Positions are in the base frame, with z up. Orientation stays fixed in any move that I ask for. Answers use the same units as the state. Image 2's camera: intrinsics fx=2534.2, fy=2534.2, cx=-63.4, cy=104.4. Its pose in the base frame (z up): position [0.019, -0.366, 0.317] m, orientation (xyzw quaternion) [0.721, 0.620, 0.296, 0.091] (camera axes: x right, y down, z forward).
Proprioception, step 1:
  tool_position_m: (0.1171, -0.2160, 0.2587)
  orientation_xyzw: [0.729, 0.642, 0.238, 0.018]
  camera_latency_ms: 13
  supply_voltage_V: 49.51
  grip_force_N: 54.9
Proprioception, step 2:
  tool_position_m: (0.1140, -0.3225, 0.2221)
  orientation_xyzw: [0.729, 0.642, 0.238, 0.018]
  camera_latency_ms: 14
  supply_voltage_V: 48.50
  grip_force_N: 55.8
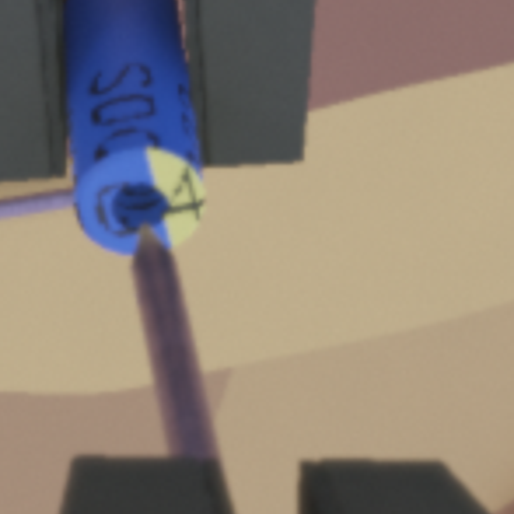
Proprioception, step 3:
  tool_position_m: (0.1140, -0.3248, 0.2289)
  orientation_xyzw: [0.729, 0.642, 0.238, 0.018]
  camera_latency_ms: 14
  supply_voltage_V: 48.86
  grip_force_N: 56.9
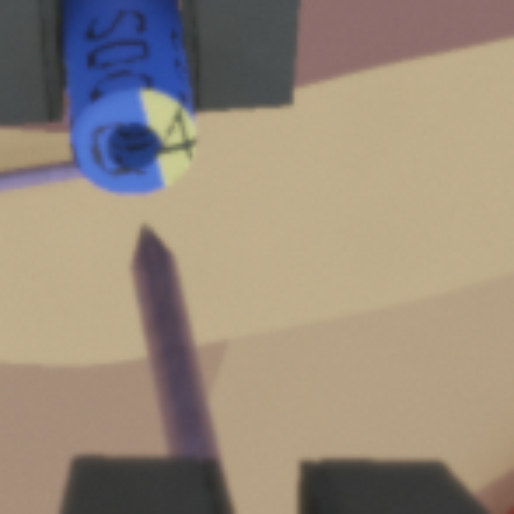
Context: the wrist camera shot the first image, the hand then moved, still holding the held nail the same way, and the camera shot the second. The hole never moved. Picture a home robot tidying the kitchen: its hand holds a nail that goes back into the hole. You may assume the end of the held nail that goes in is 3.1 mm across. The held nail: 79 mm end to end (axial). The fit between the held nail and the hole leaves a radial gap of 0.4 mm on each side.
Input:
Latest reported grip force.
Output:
56.9 N
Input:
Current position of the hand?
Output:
(0.1140, -0.3248, 0.2289)
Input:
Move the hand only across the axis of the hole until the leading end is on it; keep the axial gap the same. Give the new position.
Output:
(0.1150, -0.3249, 0.2289)
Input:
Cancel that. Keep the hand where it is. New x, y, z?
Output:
(0.1140, -0.3248, 0.2289)
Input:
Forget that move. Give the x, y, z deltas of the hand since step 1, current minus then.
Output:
(-0.0031, -0.1088, -0.0298)
